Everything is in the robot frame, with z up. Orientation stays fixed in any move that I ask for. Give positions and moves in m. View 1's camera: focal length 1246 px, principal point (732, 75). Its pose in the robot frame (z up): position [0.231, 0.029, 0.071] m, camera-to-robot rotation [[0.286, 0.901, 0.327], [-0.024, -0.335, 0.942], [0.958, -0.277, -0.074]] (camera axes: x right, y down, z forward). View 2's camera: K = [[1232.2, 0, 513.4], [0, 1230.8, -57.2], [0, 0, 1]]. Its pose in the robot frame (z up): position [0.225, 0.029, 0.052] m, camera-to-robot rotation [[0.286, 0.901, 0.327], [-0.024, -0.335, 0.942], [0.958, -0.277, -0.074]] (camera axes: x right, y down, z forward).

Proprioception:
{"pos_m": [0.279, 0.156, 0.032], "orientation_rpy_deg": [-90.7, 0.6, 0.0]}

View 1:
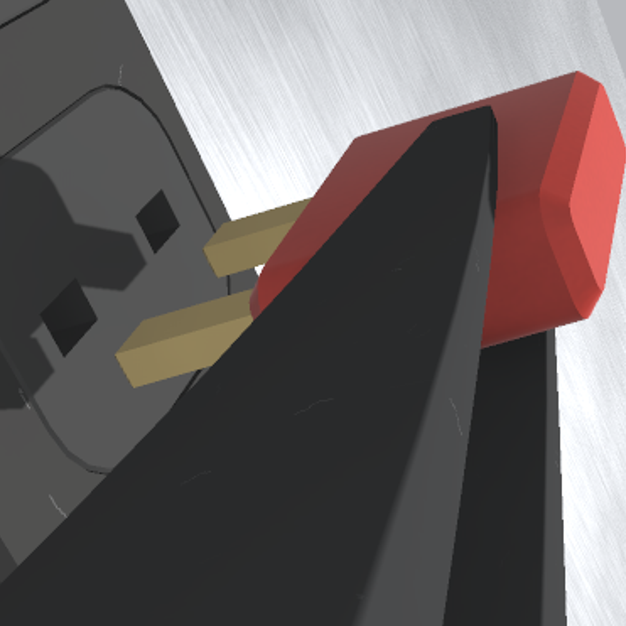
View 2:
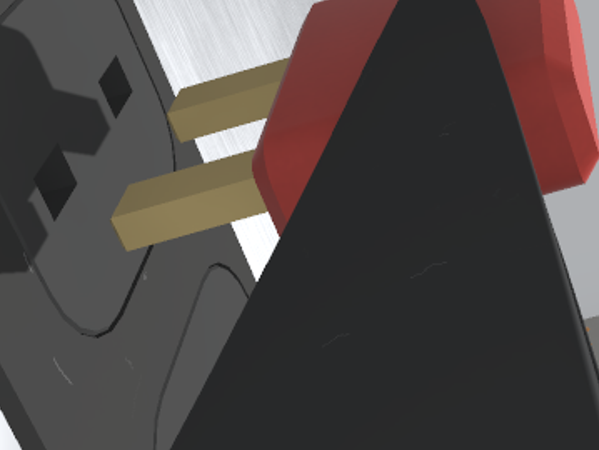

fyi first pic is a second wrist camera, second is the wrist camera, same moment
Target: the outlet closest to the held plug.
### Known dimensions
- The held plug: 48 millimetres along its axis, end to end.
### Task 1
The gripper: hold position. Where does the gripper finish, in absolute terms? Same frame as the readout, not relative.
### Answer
[0.279, 0.156, 0.032]
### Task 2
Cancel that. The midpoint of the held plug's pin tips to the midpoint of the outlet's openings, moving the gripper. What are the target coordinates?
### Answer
[0.275, 0.160, 0.025]
